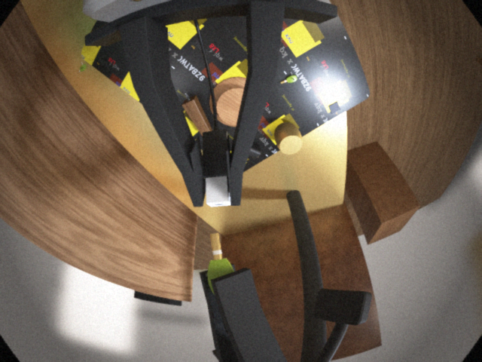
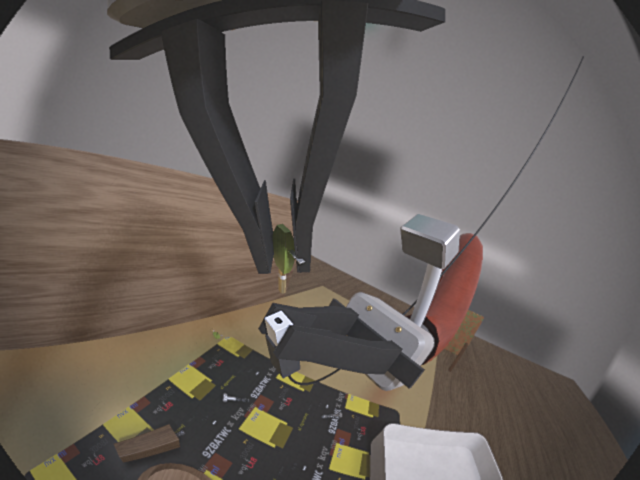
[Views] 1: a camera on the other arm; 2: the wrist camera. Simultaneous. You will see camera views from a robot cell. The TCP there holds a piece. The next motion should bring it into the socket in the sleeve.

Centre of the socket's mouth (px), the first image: (218, 204)
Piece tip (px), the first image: (214, 233)
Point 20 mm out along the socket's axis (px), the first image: (221, 240)
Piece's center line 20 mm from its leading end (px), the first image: (220, 271)
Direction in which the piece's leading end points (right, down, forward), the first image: [-0.17, -0.93, 0.34]
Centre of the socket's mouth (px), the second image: (278, 320)
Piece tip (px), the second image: (281, 290)
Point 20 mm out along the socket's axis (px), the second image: (274, 291)
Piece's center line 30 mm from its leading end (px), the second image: (283, 237)
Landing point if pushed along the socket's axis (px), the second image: (284, 313)
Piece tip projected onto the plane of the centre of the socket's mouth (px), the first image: (212, 203)

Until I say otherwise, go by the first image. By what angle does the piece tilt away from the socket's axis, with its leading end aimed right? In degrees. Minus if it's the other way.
-5

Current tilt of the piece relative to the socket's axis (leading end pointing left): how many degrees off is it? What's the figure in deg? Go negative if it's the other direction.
+5

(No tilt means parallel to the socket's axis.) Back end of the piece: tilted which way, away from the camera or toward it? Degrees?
Toward the camera, 4°

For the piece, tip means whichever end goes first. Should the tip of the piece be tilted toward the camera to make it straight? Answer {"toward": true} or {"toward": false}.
{"toward": true}

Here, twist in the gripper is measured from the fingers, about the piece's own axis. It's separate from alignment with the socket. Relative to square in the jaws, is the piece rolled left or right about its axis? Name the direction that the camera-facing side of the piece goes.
Left

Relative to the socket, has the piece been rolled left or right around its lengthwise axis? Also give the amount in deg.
Hard to tell from this view: probably between 19° left and 10° right. A closer look or another angle would help.

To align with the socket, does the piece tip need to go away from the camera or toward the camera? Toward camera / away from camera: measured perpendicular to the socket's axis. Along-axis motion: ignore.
Away

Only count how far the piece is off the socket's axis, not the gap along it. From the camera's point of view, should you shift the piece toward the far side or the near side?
The far side

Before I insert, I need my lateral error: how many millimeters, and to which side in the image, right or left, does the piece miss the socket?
3.5 mm, left

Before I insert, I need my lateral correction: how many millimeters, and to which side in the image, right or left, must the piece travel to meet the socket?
3.5 mm, right
